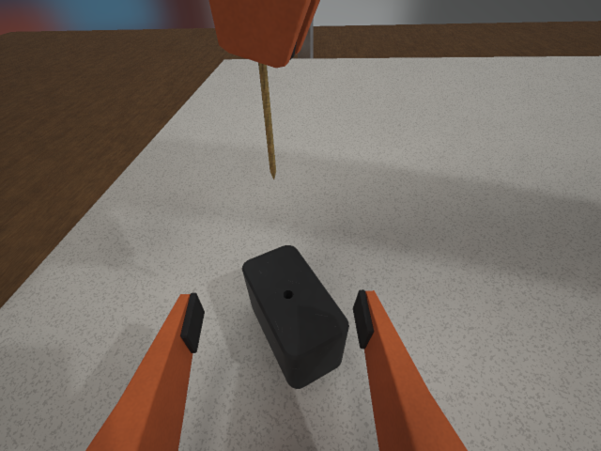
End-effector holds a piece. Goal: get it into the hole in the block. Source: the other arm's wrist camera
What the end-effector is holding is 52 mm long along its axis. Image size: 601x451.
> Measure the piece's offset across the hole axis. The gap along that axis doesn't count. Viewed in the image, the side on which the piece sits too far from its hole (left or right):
Left

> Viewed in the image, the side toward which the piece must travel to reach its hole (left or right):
Right

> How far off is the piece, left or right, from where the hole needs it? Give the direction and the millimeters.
1.2 mm left
